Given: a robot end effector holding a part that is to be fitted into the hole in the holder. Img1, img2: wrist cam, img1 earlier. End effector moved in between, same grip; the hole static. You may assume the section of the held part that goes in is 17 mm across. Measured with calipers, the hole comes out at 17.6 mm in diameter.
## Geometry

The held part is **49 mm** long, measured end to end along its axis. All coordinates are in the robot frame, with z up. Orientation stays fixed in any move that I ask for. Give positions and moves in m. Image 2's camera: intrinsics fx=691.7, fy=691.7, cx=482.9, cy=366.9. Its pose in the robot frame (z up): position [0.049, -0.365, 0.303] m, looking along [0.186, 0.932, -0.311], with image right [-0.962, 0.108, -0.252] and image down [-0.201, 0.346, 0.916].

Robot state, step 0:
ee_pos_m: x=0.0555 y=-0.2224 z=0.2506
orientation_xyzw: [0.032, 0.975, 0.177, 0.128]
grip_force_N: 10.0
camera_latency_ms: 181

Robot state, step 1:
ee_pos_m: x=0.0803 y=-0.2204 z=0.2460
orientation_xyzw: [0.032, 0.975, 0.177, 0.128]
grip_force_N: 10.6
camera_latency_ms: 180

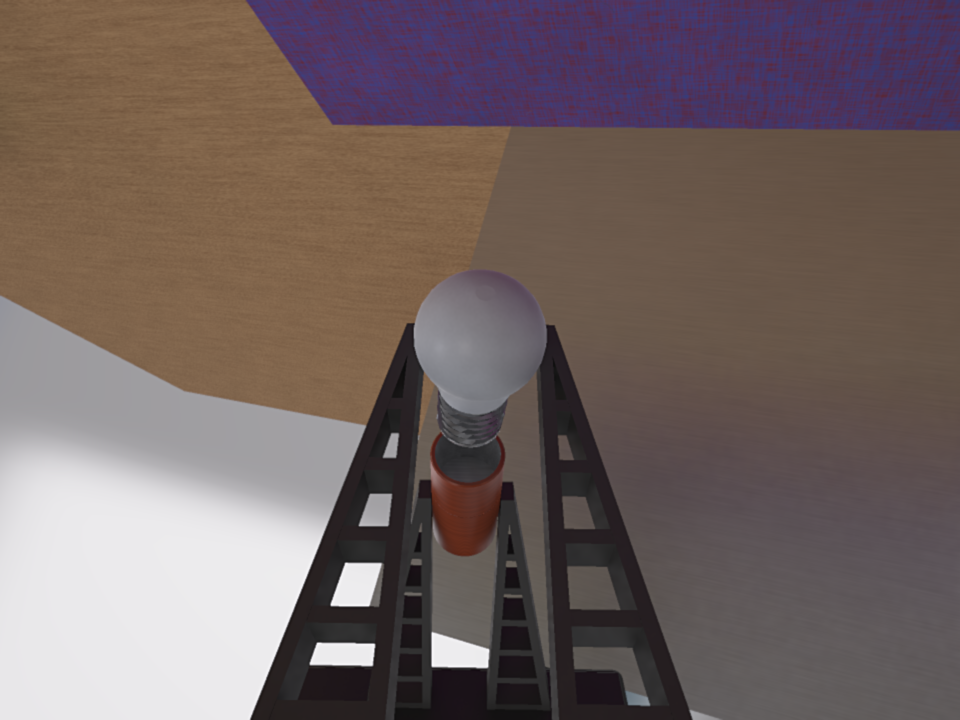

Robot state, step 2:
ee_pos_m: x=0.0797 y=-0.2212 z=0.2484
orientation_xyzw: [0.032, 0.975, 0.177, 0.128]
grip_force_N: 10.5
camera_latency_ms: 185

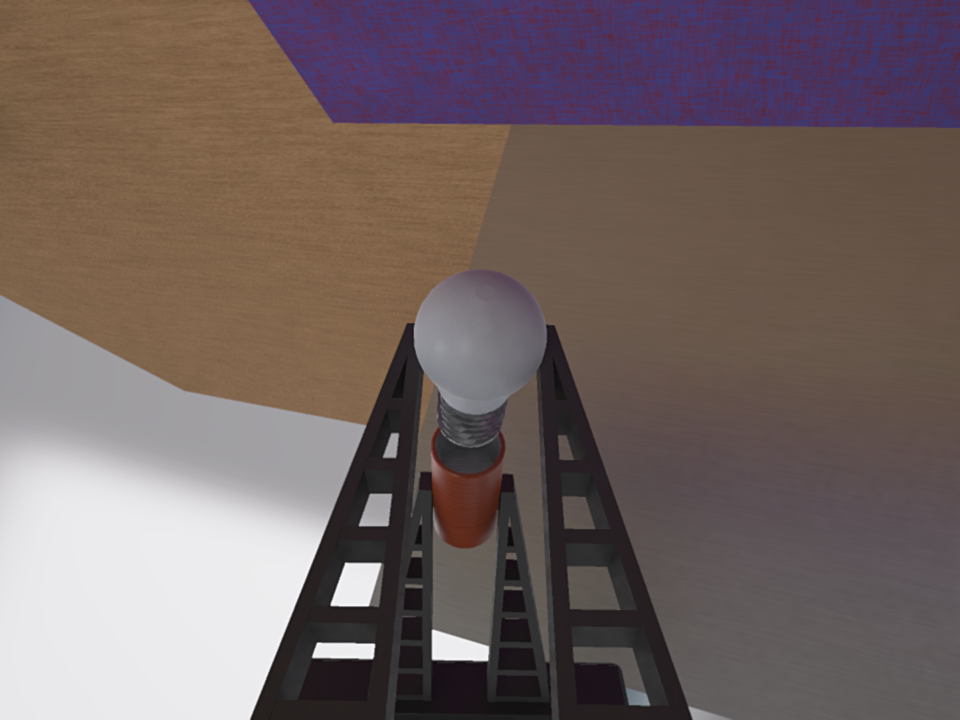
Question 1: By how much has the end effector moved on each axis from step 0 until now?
x=0.0242 y=0.0012 z=-0.0022
